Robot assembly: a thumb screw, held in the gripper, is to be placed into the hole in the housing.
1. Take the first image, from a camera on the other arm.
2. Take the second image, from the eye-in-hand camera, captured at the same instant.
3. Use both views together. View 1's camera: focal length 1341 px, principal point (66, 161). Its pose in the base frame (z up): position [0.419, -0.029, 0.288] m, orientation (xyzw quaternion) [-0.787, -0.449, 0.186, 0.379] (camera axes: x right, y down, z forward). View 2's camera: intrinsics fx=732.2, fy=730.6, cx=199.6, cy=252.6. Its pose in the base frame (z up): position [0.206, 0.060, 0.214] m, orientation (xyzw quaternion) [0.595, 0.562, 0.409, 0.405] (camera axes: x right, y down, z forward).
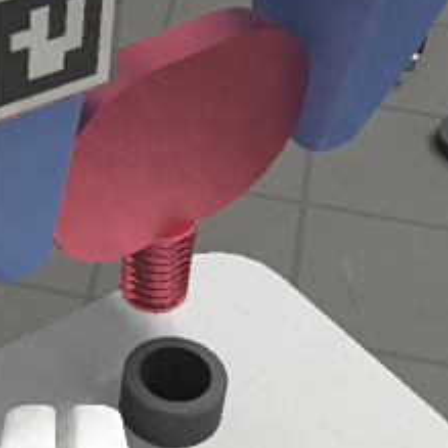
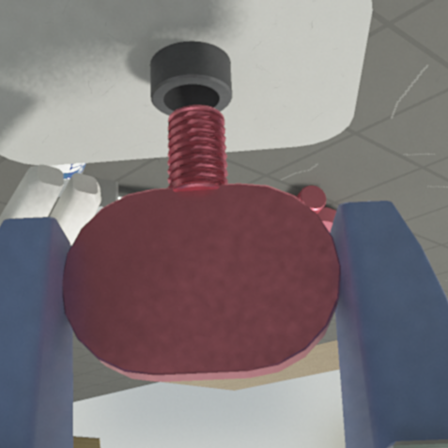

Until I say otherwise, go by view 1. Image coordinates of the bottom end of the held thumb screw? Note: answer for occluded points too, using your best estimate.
(152, 290)
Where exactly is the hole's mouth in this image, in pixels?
(175, 373)
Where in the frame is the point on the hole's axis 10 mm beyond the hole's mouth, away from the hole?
(182, 326)
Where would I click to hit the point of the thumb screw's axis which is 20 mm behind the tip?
(165, 185)
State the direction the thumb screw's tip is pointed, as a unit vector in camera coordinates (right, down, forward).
[-0.04, 0.76, 0.65]
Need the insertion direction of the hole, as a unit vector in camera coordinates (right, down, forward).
[-0.05, 0.76, 0.64]
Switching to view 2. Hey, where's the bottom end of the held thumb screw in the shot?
(196, 119)
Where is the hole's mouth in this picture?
(191, 99)
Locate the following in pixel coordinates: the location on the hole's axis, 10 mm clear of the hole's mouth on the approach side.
(193, 148)
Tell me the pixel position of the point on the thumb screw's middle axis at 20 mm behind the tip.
(199, 229)
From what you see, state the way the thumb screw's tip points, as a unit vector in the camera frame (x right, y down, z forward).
[-0.02, -0.94, 0.34]
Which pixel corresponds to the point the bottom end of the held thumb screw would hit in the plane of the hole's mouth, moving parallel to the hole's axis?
(194, 73)
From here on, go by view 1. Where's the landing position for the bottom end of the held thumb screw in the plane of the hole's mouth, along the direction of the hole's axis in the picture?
(147, 333)
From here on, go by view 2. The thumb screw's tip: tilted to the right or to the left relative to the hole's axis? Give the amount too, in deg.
right, 0.4°
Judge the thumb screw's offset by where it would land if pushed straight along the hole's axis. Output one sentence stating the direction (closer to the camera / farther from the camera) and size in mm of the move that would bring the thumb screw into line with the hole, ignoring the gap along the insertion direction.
Move it 8.5 mm farther from the camera.
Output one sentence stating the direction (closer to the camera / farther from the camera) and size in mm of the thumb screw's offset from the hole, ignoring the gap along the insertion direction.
The thumb screw is 8.5 mm closer to the camera.
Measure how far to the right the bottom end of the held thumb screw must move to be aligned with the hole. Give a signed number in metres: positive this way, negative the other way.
-0.0007
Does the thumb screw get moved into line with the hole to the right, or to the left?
left
